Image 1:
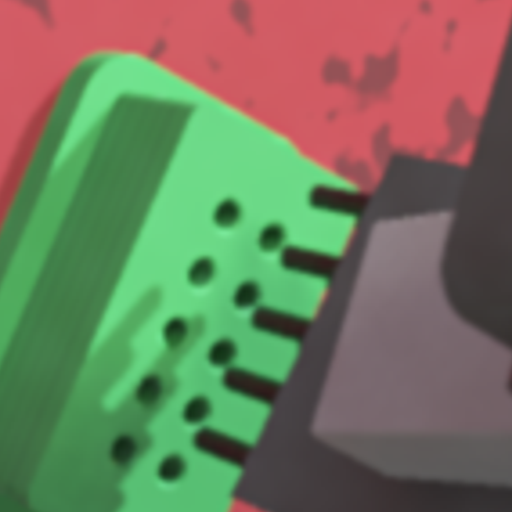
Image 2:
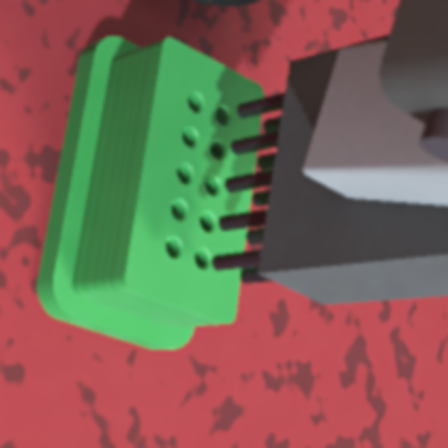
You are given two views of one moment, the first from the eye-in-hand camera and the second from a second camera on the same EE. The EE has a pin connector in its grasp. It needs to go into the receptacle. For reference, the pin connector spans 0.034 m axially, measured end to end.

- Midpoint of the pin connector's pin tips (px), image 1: (284,330)
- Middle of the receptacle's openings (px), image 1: (199,344)
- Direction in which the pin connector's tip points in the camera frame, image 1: [-0.45, -0.21, 0.87]
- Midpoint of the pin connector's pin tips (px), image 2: (243,192)
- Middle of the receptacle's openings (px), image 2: (199,179)
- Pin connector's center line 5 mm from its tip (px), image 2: (288,184)
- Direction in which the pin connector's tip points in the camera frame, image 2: [-0.64, 0.16, 0.75]
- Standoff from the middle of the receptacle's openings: 6.1 mm
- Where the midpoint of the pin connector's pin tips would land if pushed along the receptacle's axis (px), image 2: (195,201)
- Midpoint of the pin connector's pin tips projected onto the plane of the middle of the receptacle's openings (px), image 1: (216,309)
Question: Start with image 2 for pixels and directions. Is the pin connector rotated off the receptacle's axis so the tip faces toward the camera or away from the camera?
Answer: Toward
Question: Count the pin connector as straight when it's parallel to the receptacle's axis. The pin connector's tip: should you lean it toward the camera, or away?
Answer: away
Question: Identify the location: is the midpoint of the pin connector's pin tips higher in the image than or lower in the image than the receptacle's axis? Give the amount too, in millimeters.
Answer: Lower, 1.9 mm
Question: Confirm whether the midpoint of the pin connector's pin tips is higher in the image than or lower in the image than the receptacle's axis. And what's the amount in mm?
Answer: Lower, 1.9 mm
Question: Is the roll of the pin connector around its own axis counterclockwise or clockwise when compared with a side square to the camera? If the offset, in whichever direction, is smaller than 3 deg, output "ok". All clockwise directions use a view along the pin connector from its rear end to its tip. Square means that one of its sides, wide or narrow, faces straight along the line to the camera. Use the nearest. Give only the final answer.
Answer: Clockwise
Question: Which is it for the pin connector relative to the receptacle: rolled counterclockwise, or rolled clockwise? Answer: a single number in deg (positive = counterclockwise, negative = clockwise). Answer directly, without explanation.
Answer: -2
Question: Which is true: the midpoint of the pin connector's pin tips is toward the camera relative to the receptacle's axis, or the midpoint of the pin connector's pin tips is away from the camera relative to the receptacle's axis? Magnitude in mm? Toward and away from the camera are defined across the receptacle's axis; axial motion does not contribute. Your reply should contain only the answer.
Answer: Toward, 1.0 mm
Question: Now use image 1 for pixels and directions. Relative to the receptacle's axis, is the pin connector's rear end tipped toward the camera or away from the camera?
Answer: Toward
